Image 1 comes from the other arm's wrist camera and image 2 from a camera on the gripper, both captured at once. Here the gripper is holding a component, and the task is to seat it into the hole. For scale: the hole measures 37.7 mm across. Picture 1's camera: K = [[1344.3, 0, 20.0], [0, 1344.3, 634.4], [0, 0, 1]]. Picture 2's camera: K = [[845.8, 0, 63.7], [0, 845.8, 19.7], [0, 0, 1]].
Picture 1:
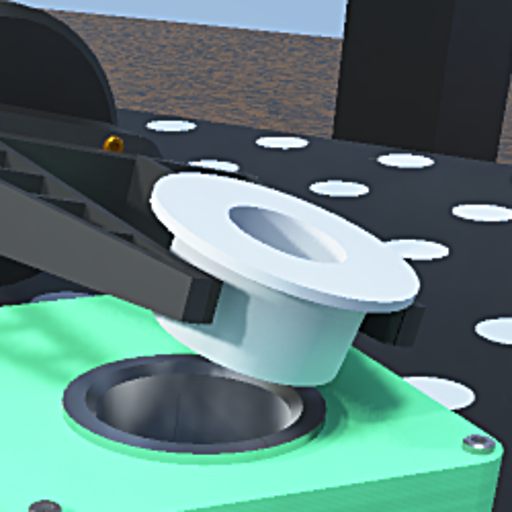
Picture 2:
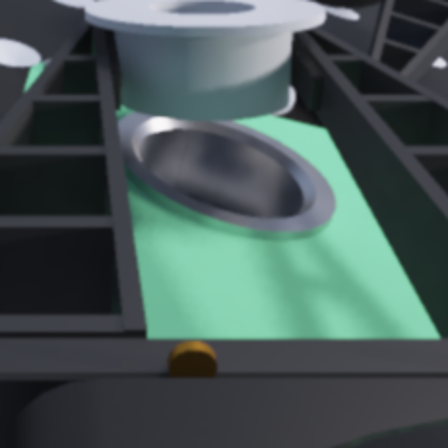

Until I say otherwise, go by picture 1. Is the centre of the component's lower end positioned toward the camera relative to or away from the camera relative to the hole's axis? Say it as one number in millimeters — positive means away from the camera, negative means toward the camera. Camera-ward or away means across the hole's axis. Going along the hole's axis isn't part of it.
+1.6
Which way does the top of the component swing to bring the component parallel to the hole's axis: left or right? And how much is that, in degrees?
Left, 18°
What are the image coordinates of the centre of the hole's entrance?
(192, 399)
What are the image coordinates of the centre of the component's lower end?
(244, 334)
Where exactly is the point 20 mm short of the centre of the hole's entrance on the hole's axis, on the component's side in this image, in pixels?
(199, 298)
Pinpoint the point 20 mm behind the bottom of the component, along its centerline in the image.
(287, 234)
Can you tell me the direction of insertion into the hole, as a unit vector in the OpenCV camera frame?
[0.01, 0.85, 0.53]
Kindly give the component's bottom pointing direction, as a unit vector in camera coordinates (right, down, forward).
[-0.29, 0.77, 0.57]
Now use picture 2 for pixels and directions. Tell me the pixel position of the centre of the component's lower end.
(201, 97)
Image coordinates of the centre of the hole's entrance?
(223, 163)
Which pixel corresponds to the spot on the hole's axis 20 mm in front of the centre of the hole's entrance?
(250, 82)
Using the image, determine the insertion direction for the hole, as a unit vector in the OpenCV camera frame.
[-0.23, 0.92, 0.33]
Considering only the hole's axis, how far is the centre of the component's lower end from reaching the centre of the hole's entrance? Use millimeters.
12.9 mm
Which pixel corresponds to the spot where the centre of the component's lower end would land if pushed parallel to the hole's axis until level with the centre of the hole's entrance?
(185, 148)
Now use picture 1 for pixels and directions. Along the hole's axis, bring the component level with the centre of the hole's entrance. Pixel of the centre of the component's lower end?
(239, 399)
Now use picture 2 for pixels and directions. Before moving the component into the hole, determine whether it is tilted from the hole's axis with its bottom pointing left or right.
Right
